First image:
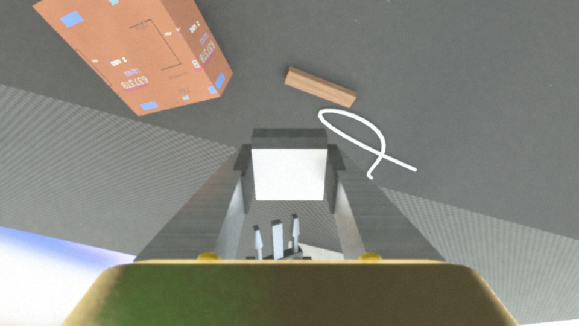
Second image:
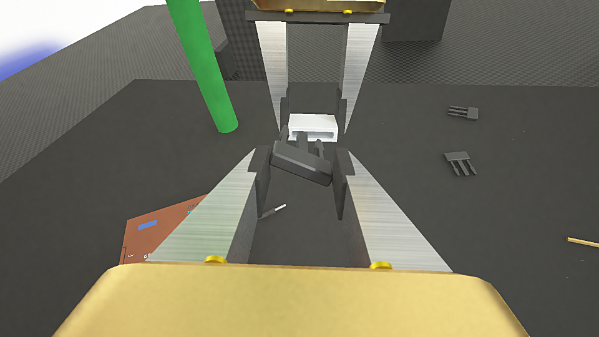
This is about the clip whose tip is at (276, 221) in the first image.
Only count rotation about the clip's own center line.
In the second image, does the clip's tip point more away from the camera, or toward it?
Away
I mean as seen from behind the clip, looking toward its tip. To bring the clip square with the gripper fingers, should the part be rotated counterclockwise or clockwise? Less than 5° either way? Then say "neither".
Counterclockwise
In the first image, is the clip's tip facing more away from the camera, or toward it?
Toward
